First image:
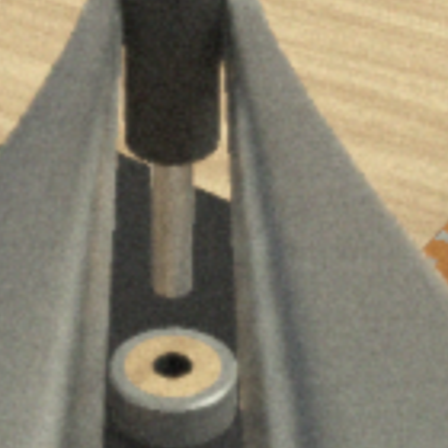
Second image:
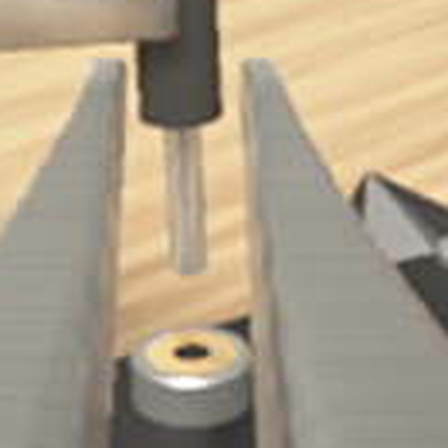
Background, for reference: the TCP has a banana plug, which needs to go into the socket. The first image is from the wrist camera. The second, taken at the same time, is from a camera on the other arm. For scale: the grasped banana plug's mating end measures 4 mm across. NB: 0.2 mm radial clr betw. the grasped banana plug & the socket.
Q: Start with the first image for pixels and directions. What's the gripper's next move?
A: It's lined up and straight, so push it straight in.
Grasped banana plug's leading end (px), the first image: (172, 289)
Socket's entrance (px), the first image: (172, 365)
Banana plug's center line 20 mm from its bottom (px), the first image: (172, 121)
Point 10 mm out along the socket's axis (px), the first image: (172, 290)
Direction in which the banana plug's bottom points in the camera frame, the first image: [0.00, 0.91, 0.42]
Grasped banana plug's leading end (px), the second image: (189, 270)
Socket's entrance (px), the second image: (191, 352)
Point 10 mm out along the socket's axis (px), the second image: (189, 272)
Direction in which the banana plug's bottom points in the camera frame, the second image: [0.05, 0.96, 0.28]
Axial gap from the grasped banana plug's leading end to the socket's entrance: 10.1 mm
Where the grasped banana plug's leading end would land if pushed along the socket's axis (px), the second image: (191, 352)
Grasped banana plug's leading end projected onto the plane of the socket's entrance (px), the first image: (172, 365)
